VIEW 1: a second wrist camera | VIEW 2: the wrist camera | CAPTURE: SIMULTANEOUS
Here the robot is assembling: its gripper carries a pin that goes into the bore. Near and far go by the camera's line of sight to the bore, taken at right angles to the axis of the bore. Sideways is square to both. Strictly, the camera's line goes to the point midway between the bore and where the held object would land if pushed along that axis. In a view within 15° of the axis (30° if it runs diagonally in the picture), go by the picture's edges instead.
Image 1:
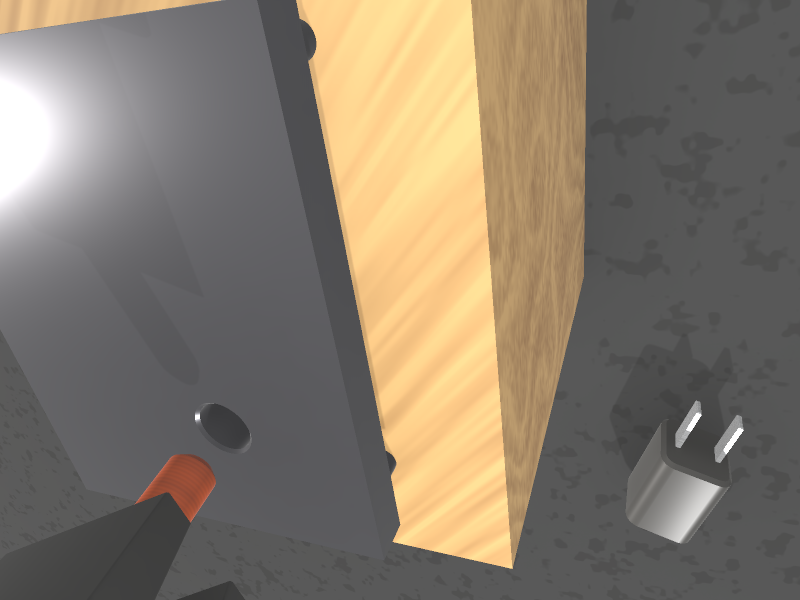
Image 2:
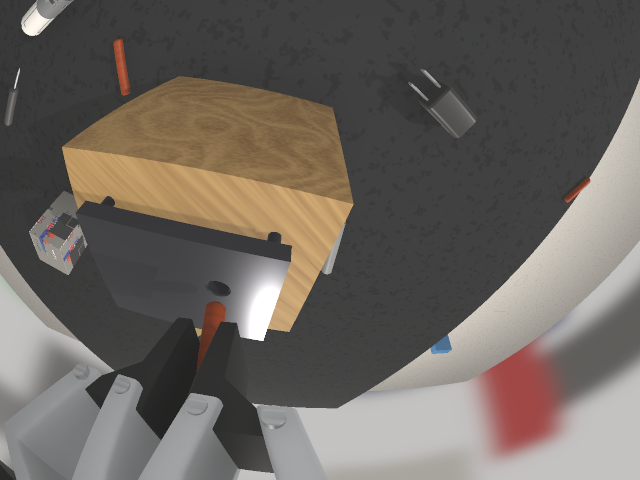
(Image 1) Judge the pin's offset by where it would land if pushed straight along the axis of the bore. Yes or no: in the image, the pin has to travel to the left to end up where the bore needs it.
Yes
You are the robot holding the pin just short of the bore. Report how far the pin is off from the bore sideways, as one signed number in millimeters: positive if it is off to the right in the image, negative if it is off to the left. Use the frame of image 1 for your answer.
+1 mm
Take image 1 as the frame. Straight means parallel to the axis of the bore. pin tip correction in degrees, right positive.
5
